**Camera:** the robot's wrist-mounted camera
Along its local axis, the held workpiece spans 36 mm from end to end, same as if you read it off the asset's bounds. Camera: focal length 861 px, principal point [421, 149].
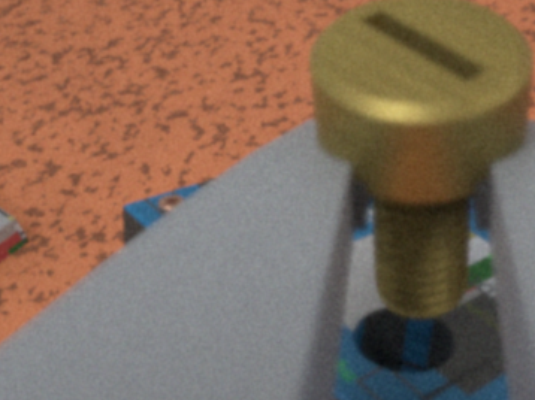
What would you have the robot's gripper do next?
Tilt the held workpiece's back end 6° right and 14° away from the camera, pivoting on its tip. Shift the held workpiece 1 mm left. Then guide it straight in.
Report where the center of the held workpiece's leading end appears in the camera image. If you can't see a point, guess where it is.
[421, 285]
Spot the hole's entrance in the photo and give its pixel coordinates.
[404, 338]
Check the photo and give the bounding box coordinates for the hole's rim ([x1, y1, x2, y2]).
[353, 306, 454, 373]
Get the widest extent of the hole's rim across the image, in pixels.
103
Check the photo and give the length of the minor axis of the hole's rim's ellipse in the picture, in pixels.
65
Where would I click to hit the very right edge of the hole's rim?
[455, 346]
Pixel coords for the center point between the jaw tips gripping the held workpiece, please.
[421, 136]
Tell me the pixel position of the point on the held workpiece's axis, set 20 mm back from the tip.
[421, 166]
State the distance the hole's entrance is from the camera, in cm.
11.6 cm
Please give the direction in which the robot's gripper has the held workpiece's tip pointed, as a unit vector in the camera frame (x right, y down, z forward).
[0.00, 0.77, 0.64]
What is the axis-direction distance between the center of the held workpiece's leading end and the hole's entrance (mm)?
9
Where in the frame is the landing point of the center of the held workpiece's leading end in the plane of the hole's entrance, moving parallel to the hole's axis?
[413, 339]
